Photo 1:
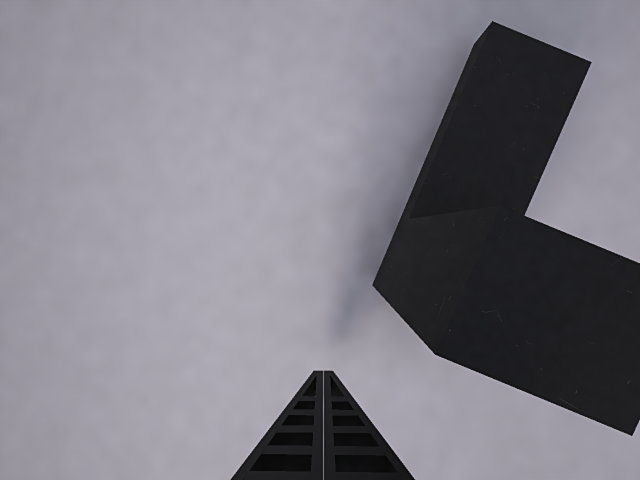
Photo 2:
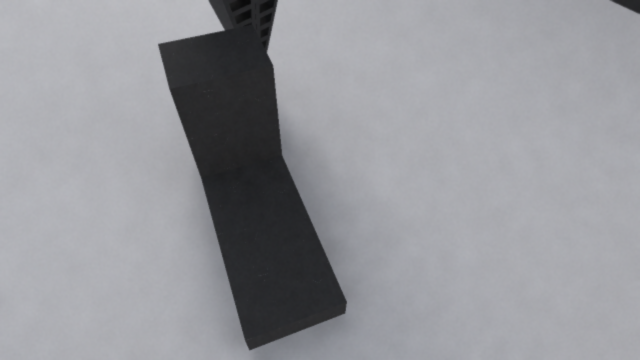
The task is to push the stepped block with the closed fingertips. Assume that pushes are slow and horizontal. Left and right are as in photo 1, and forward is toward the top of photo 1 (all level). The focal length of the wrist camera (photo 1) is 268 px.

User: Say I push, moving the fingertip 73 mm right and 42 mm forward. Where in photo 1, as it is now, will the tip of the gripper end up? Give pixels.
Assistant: [486, 285]

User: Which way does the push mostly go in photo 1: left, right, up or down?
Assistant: right

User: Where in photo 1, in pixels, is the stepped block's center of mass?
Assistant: [477, 231]

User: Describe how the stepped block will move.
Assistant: It slides, and turns counterclockwise by about 25° (seen from above).

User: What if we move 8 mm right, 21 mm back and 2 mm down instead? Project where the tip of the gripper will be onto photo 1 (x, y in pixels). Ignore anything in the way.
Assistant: [341, 419]

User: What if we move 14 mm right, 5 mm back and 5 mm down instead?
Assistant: [353, 382]

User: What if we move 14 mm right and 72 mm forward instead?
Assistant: [354, 219]

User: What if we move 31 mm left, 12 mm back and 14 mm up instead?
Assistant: [247, 424]

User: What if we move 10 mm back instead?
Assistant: [323, 400]
